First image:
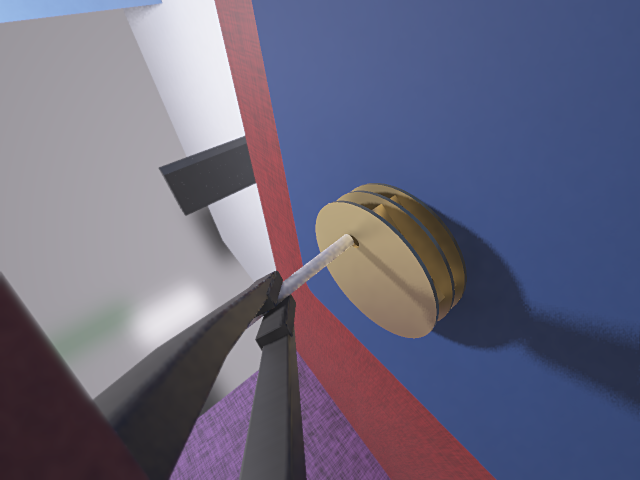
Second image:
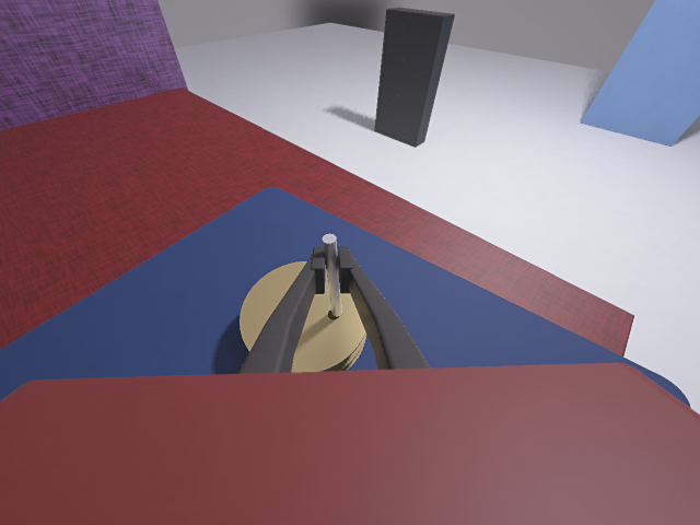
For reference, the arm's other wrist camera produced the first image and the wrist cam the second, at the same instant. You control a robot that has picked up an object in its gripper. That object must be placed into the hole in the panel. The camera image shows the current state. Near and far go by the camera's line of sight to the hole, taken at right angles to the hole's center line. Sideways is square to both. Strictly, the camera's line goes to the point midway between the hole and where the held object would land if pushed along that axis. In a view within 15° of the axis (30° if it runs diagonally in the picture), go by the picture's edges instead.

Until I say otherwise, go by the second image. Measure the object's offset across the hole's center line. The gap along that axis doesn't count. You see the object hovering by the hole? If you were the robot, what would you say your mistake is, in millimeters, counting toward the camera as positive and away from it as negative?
-1.5 mm
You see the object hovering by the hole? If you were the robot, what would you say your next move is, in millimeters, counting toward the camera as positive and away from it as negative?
+1.5 mm
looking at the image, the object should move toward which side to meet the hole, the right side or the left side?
the left side
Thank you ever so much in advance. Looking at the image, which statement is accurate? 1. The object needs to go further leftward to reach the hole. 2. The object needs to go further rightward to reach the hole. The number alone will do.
1
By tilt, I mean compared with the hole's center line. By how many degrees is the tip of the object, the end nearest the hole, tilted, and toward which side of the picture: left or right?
3° to the right
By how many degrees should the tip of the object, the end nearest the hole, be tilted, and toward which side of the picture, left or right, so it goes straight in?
3° to the left
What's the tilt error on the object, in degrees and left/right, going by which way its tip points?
3° right
